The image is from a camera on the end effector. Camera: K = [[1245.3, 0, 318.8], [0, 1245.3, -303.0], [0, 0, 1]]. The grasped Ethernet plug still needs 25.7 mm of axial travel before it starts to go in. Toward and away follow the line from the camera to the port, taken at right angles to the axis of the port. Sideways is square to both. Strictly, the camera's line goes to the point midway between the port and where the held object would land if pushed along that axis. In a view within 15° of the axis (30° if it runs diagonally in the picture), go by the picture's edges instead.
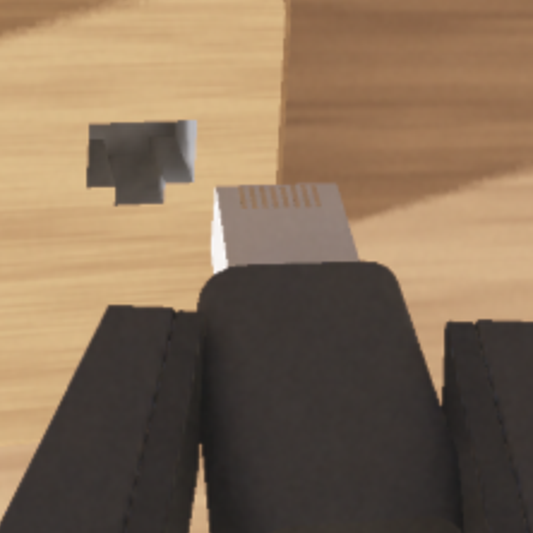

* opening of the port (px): [142, 153]
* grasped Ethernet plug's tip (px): [273, 214]
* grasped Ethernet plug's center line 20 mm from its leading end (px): [305, 364]
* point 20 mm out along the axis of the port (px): [166, 229]
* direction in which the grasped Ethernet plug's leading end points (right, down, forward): [-0.16, -0.20, 0.97]
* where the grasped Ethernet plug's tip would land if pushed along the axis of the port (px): [224, 121]
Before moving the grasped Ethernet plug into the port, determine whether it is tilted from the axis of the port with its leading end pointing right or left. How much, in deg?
right, 8.8°
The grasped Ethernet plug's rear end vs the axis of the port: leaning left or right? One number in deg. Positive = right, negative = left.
-8.8
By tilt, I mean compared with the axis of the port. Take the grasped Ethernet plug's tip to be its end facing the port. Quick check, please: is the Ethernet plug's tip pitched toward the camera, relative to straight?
Yes
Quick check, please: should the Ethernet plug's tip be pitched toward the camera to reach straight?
No
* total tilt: 11.9°
